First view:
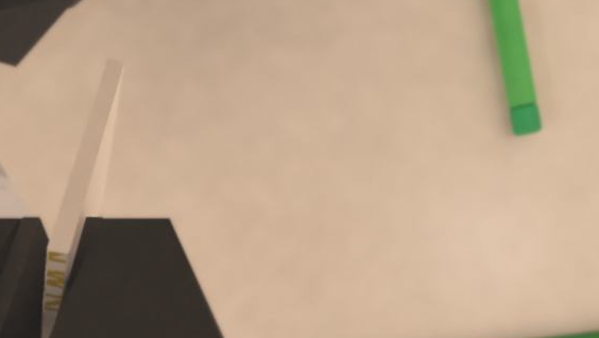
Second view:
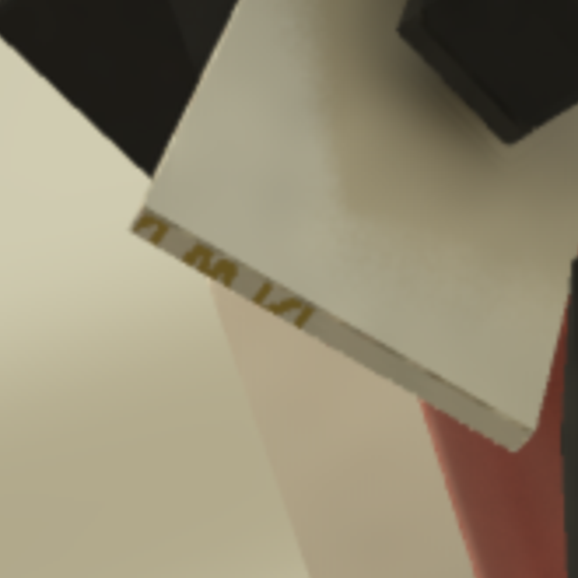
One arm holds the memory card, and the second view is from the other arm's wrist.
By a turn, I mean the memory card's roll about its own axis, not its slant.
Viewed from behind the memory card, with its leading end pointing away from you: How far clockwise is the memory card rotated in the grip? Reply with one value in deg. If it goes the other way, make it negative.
17.7
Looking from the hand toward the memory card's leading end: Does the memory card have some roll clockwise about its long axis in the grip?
Yes
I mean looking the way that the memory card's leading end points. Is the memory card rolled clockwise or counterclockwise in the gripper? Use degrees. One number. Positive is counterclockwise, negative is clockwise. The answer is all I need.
-17.7
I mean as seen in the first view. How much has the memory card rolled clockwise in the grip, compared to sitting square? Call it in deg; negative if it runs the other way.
17.7
